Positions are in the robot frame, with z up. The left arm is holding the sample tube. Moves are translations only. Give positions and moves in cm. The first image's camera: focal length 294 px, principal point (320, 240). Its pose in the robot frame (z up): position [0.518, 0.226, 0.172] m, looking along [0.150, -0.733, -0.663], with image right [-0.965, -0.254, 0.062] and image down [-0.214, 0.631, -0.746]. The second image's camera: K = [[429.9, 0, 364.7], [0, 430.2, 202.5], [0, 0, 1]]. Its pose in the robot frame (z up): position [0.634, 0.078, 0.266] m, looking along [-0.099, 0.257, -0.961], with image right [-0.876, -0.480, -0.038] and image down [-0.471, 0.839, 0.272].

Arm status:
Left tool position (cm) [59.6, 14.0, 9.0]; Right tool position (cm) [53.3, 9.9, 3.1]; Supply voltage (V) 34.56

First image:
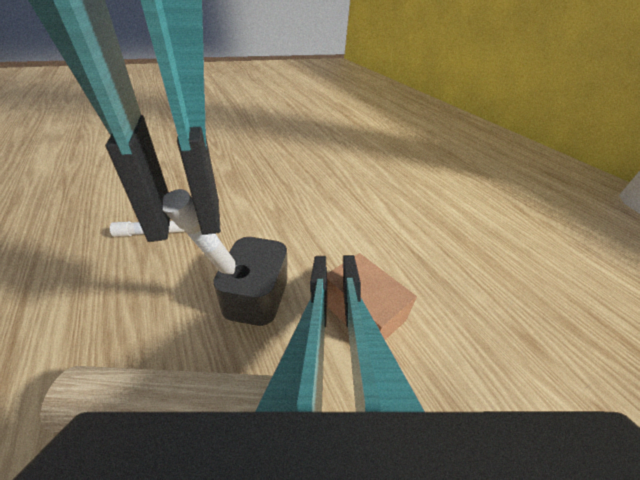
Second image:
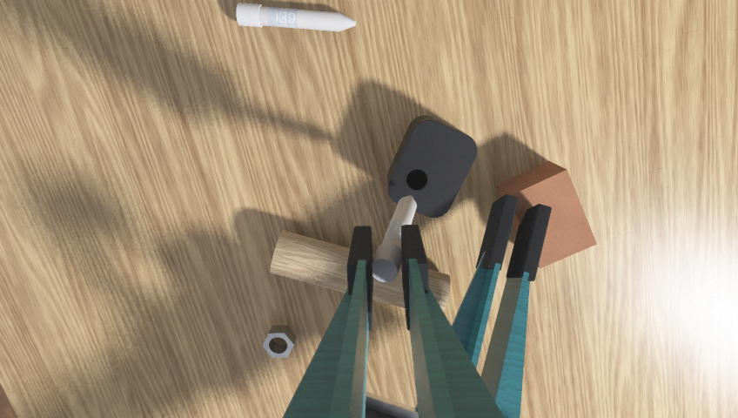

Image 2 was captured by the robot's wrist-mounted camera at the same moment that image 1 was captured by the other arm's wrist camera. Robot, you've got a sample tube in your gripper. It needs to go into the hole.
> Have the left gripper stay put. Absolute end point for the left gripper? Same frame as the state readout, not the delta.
[59.6, 14.0, 9.0]
